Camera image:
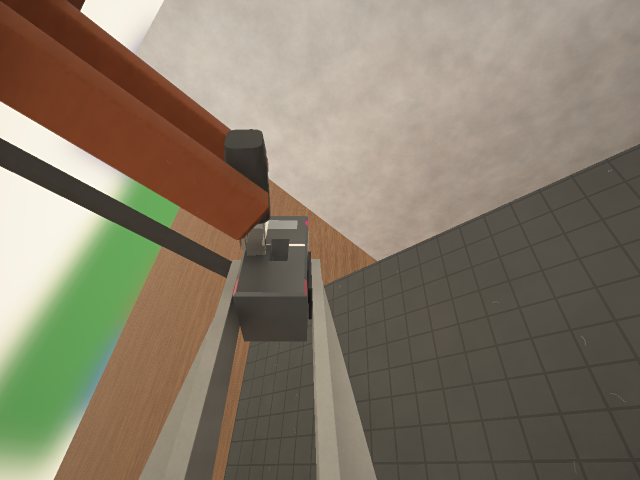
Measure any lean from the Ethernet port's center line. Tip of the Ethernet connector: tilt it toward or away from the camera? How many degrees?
Away, 2°
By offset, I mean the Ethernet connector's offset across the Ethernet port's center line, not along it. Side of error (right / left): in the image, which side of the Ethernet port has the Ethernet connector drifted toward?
Left
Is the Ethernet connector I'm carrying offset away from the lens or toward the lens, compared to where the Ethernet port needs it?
It's offset away from the lens.
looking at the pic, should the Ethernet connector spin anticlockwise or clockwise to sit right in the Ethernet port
clockwise
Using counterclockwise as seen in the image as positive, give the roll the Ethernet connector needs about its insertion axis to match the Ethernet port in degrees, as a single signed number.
-7
